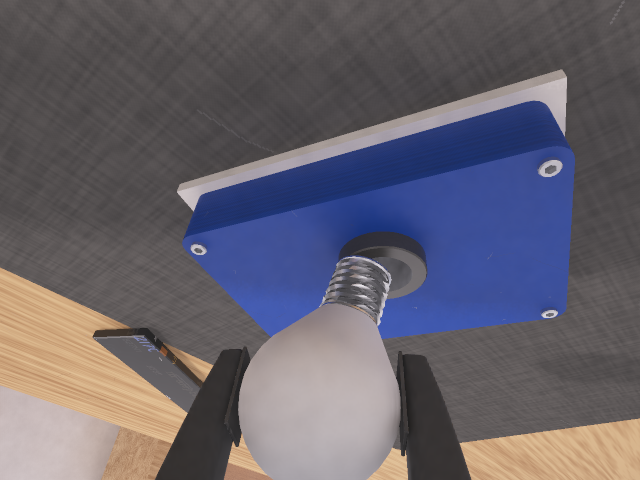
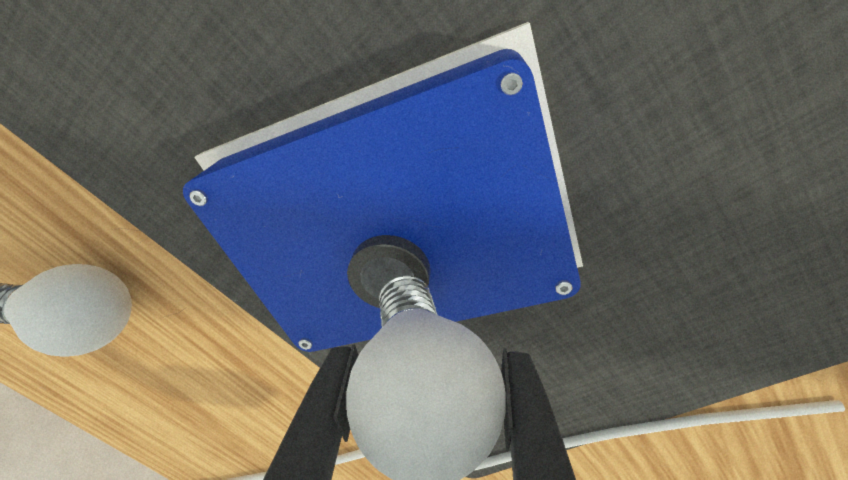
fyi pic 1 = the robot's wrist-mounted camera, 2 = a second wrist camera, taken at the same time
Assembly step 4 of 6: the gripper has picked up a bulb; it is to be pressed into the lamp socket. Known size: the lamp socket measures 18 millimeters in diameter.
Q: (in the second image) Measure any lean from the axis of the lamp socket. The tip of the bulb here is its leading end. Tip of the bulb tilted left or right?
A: Left
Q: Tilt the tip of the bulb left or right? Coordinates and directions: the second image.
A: Right
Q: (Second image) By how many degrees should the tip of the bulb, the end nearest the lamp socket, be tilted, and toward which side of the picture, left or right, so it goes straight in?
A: 15° to the right
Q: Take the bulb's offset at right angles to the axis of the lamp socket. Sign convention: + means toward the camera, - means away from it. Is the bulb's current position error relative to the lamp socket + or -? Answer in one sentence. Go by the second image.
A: The error is -.
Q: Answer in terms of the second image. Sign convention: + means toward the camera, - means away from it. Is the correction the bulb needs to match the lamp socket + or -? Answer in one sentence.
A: The correction is +.
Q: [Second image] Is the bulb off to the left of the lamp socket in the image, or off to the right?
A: It's off to the right.
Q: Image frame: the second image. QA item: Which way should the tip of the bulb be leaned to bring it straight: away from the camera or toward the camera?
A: The tip should be leaned 6° toward the camera.
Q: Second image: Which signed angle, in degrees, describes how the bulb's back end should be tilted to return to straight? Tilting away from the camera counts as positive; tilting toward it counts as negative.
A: +6°
